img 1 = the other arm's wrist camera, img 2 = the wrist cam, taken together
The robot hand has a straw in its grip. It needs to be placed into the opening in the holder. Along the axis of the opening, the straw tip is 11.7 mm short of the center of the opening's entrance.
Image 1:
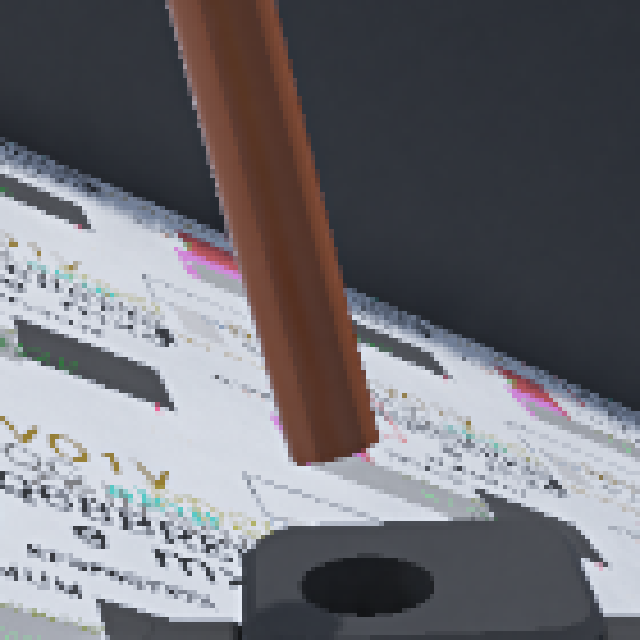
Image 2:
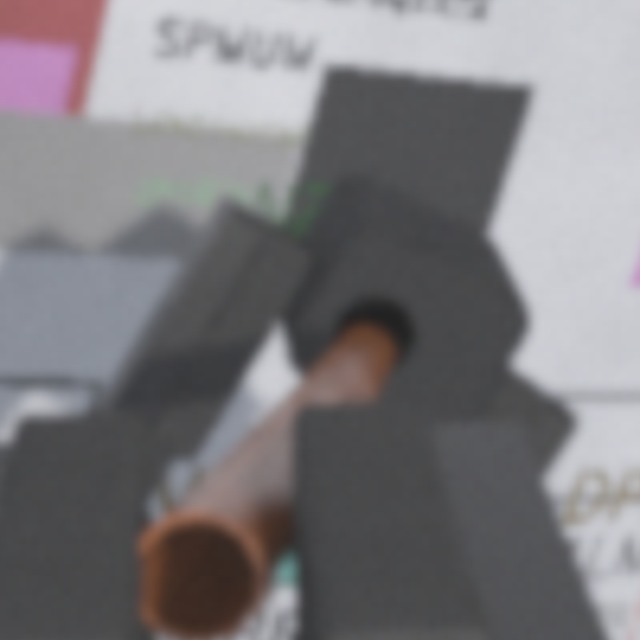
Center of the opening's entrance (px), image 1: [367, 585]
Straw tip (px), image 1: [335, 449]
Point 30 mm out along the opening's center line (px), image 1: [361, 205]
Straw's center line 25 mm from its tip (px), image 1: [248, 110]
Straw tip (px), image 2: [364, 354]
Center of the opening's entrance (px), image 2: [374, 336]
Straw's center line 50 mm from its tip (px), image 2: [338, 389]
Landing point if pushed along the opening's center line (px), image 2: [358, 328]
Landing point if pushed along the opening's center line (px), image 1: [338, 585]

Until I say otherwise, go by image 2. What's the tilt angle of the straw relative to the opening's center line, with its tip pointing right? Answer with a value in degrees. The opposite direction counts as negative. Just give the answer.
3.8

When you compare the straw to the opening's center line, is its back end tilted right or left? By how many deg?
Left, 3.8°

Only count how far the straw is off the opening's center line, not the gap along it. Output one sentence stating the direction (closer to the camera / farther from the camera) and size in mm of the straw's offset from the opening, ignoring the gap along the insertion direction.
The straw is 1.6 mm closer to the camera.

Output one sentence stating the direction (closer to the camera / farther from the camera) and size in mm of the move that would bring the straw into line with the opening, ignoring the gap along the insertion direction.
Move it 1.6 mm farther from the camera.

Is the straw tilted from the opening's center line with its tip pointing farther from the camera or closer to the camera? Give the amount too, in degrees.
Farther, 14.5°

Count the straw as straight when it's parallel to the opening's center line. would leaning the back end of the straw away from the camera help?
yes

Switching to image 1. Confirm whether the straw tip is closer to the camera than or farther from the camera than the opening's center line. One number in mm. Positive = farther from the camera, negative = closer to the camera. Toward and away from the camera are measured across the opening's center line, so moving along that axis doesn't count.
-0.1

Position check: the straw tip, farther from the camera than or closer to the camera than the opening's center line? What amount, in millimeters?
Closer, 0.1 mm
